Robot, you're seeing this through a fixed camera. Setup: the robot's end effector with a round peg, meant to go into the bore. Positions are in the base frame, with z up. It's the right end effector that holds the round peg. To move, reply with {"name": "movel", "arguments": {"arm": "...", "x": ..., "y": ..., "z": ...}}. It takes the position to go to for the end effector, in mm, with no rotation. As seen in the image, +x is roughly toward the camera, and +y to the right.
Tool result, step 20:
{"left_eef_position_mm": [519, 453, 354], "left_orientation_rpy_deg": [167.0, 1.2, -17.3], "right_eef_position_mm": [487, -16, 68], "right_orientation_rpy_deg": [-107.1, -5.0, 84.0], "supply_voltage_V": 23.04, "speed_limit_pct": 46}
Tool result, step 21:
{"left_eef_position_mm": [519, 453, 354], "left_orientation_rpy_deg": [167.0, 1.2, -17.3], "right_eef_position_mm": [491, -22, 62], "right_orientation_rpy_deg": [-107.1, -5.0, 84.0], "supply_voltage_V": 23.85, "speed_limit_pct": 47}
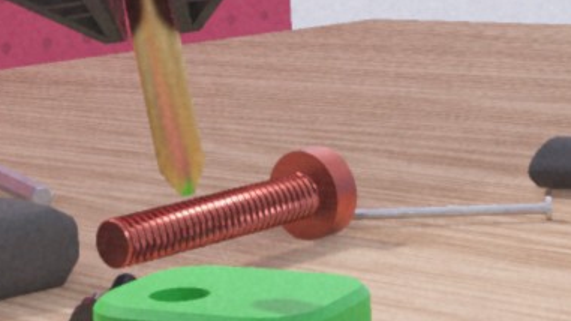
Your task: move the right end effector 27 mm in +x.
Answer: {"name": "movel", "arguments": {"arm": "right", "x": 518, "y": -22, "z": 62}}
